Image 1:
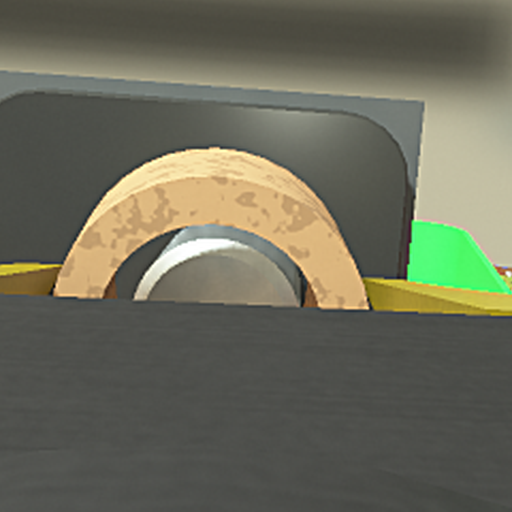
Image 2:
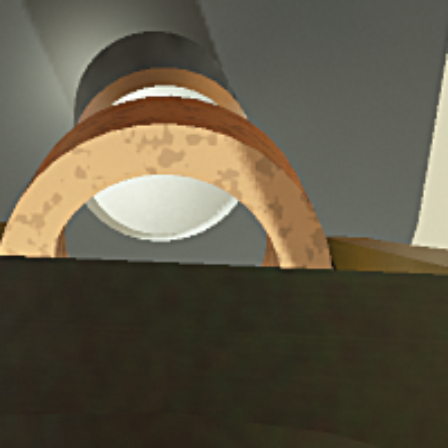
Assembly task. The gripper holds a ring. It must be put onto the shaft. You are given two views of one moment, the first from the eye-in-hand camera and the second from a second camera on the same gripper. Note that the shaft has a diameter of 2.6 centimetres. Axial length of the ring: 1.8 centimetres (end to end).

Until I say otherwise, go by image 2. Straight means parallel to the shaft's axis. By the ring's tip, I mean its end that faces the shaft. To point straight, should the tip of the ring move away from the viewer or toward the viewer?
toward
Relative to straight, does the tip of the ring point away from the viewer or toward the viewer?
away
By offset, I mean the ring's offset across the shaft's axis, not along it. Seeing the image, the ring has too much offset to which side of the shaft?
The left
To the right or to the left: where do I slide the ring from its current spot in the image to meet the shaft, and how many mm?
To the right, 1.5 mm
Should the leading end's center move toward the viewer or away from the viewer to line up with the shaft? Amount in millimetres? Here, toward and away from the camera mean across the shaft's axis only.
Toward, 8.1 mm
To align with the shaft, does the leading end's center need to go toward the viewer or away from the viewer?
Toward
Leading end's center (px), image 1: (211, 282)
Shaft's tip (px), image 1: (213, 326)
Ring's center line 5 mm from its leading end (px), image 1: (210, 295)
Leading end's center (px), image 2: (165, 236)
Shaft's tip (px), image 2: (163, 162)
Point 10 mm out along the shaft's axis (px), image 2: (169, 190)
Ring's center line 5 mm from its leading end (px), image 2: (165, 249)
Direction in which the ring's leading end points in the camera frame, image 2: [0.02, -0.20, 0.98]
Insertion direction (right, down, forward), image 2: [-0.06, -0.30, 0.95]
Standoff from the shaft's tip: 6.3 mm
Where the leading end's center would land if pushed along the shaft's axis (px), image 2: (162, 217)
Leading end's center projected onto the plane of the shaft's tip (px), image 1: (215, 272)
